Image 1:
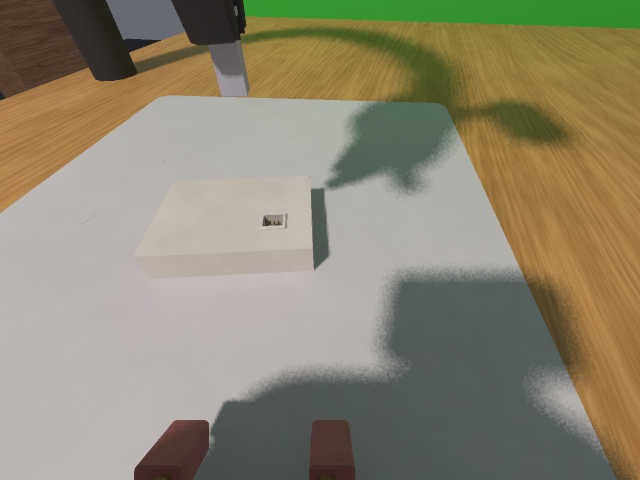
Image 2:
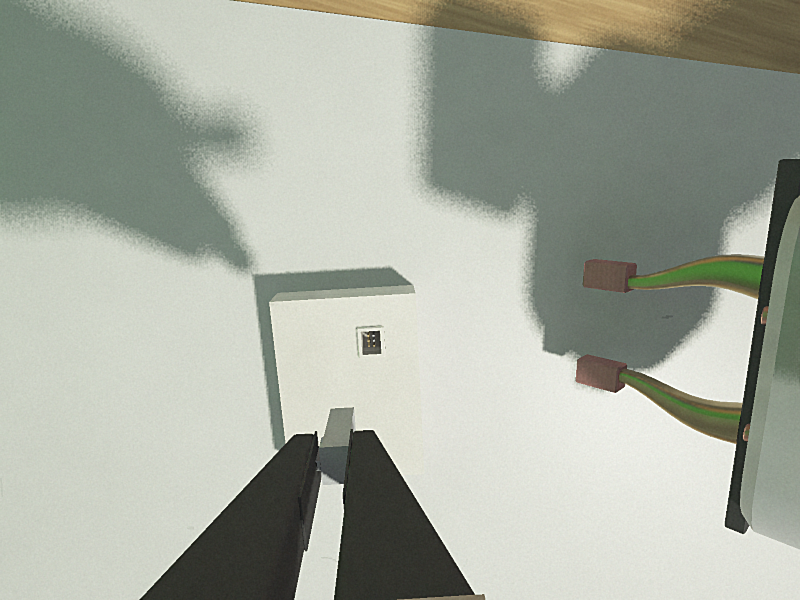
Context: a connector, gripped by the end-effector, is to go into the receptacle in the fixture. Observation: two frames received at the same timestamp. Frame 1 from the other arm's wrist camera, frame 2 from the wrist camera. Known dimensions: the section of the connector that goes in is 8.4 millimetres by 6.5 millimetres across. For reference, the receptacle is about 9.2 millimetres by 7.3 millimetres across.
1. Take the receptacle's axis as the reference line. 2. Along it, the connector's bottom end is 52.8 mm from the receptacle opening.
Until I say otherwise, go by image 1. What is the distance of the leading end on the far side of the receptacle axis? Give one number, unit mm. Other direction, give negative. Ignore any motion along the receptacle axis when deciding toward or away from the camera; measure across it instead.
+7.7

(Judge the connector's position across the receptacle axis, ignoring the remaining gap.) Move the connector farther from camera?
No

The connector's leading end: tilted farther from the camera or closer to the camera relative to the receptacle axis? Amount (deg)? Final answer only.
closer, 0.5 degrees

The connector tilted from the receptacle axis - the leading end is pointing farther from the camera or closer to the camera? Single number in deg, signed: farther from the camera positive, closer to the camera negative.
-0.5

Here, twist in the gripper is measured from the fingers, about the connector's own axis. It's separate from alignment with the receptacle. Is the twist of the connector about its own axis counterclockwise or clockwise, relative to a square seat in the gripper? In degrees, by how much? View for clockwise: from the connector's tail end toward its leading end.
0.0 degrees

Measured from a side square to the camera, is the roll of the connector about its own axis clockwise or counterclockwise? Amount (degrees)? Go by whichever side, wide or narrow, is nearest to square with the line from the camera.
clockwise, 13.8 degrees
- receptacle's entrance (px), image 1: x=272, y=220
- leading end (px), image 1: x=236, y=93
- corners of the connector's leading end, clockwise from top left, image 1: x=225, y=90, x=250, y=89, x=247, y=96, x=221, y=97
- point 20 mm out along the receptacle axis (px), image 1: x=265, y=184
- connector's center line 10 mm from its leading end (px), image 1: x=228, y=59
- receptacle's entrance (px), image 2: x=371, y=342
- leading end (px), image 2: x=343, y=421
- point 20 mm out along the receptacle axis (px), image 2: x=369, y=361
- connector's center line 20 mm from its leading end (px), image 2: x=336, y=459
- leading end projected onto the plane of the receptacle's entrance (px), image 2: x=354, y=357
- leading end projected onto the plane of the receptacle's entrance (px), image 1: x=262, y=211
